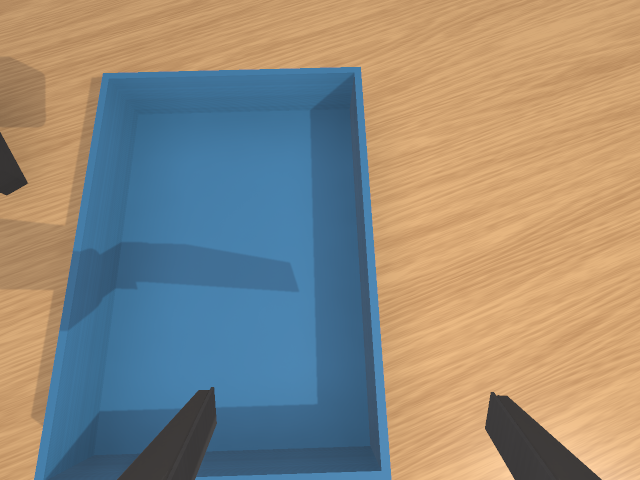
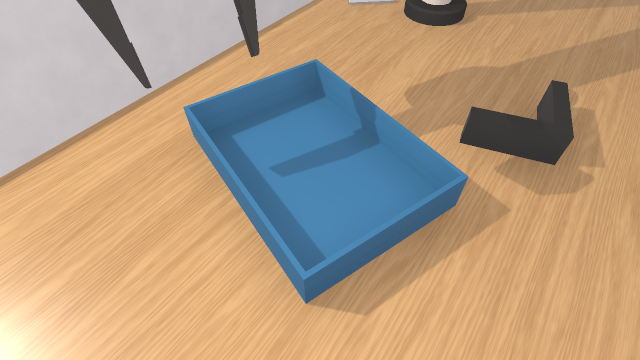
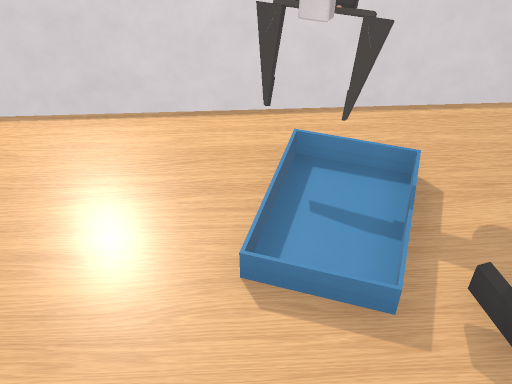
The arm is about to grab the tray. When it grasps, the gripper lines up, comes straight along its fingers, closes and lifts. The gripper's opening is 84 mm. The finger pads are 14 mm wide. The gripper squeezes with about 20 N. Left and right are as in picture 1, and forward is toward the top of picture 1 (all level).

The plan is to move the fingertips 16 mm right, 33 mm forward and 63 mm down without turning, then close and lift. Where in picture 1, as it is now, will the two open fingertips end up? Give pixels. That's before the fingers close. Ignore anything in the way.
[287, 310] and [451, 313]

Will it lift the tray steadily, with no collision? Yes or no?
Yes

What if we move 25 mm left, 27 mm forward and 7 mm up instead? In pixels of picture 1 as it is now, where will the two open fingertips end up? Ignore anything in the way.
[135, 314] and [405, 318]

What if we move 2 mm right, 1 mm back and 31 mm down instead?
[243, 391] and [455, 395]
